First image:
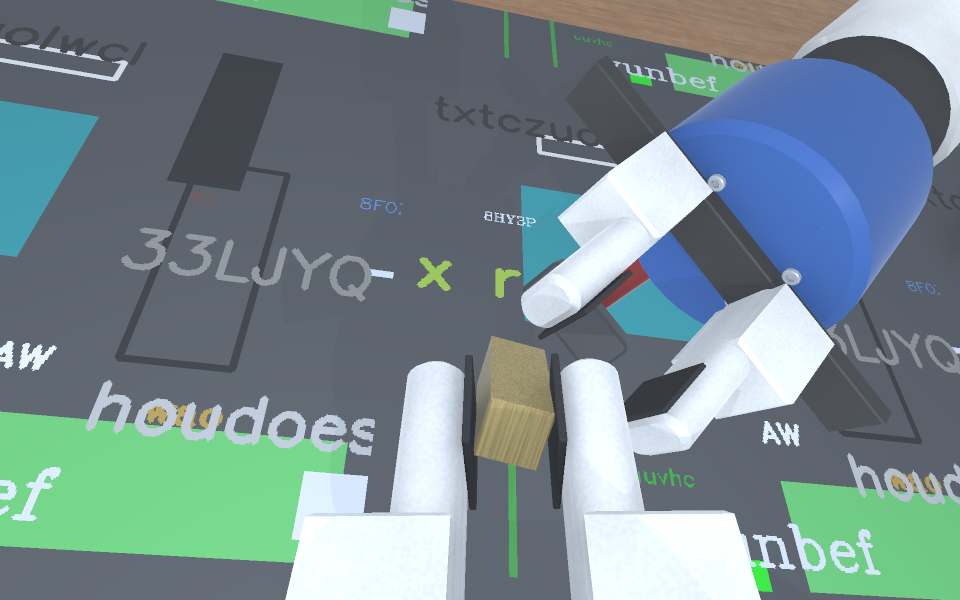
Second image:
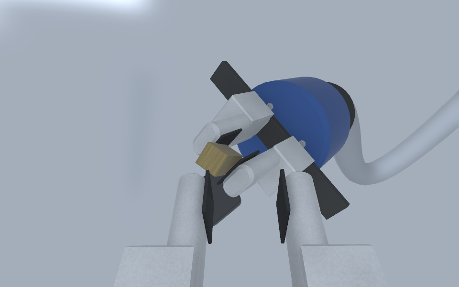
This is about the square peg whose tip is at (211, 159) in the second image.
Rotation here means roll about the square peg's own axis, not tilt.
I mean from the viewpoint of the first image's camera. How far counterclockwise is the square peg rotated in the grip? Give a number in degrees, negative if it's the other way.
-17

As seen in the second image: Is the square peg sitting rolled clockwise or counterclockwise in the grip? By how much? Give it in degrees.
counterclockwise, 17 deg

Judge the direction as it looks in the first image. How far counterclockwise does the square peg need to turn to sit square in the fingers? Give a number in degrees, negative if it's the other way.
17

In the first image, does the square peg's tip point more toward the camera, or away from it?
away
